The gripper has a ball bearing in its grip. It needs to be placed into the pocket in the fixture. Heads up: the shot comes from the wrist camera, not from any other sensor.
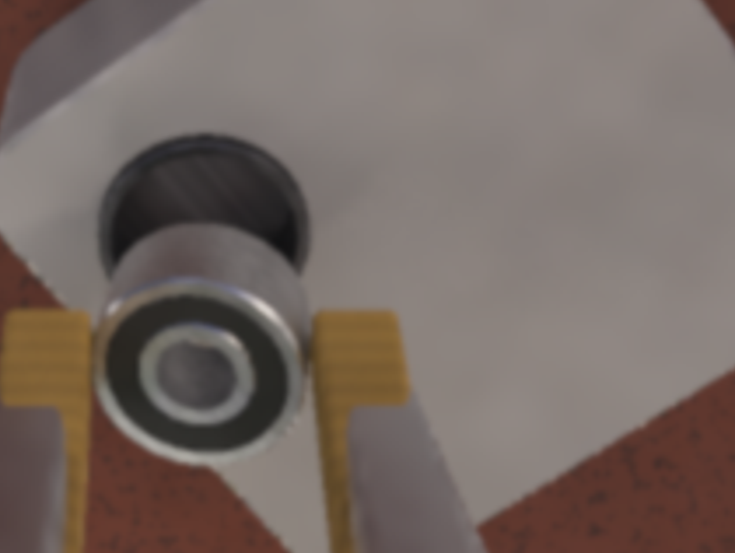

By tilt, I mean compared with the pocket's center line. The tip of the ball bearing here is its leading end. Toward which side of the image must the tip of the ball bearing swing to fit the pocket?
Left
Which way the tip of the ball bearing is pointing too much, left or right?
It points too much to the right.
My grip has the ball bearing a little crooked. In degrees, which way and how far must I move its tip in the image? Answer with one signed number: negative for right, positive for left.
9.4°
